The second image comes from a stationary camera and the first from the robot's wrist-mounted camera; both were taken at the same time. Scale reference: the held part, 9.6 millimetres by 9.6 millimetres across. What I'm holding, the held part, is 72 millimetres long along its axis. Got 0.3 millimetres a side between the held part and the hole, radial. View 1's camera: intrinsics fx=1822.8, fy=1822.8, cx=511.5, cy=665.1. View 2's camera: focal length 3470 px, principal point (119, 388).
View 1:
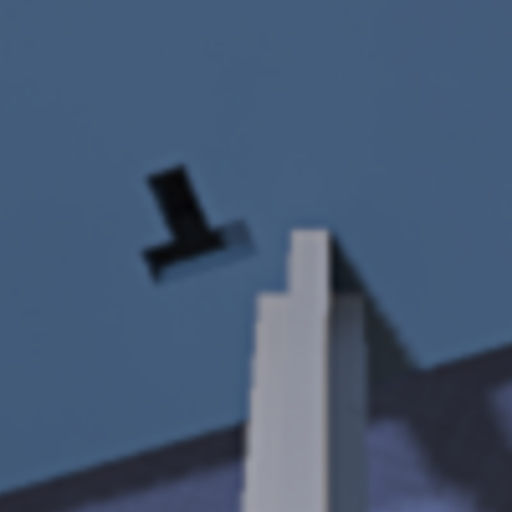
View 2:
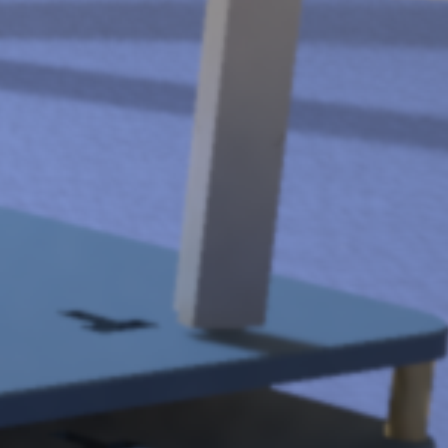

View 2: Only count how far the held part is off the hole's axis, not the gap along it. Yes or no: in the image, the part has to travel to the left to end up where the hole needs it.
Yes
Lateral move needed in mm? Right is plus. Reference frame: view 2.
-12 mm
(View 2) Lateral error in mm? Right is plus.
12 mm
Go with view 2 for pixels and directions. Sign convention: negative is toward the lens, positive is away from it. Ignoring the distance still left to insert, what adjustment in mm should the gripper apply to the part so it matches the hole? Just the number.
-2
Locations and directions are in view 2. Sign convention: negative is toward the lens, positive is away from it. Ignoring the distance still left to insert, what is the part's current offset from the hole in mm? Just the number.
2
